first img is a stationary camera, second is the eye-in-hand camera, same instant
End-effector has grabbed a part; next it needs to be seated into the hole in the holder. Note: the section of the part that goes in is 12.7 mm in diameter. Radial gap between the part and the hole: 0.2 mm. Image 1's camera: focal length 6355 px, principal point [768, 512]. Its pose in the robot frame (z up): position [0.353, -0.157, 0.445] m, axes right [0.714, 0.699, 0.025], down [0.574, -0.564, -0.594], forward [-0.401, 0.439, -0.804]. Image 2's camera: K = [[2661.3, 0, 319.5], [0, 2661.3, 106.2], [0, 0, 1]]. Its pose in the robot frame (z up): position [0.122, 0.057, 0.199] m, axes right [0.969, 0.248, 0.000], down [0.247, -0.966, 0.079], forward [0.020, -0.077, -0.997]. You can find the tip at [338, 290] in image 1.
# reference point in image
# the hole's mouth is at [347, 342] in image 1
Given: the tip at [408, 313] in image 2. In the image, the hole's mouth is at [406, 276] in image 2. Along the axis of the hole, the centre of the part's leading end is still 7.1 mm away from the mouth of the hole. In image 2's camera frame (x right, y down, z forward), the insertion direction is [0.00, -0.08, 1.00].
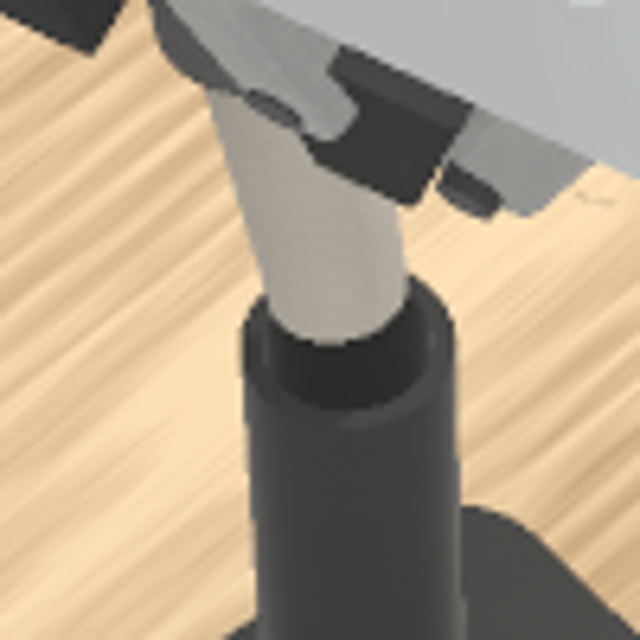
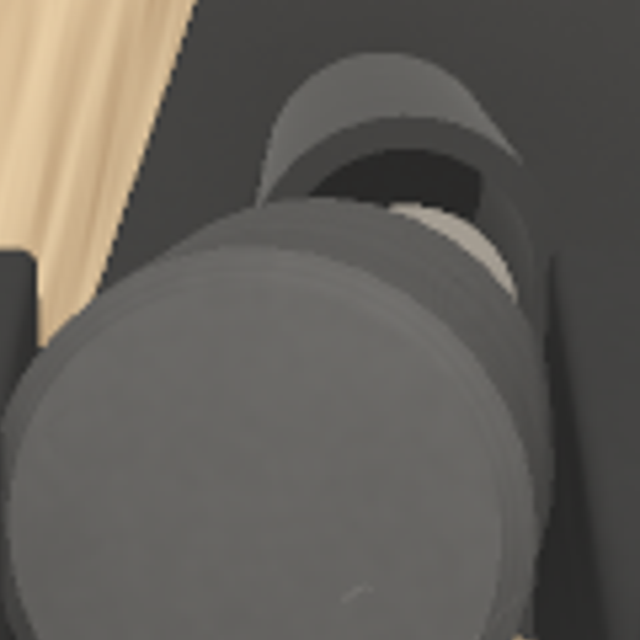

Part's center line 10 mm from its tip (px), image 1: [318, 198]
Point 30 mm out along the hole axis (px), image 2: [431, 385]
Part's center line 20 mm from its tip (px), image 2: [354, 388]
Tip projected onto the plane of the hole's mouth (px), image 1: [340, 348]
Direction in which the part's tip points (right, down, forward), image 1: [0.10, 0.65, 0.75]
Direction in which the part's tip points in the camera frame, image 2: [0.14, -0.07, 0.99]
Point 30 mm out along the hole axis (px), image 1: [336, 85]
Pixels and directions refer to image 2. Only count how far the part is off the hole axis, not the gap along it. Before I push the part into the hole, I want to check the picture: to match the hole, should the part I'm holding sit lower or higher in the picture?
higher
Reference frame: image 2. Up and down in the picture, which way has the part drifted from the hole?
Down
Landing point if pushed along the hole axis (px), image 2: [403, 291]
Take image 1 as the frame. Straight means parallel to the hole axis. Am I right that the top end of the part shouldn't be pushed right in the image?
No
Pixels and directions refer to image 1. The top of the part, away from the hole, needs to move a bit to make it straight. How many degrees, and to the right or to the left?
7° to the right
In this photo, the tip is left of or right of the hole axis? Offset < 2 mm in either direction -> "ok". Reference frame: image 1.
ok
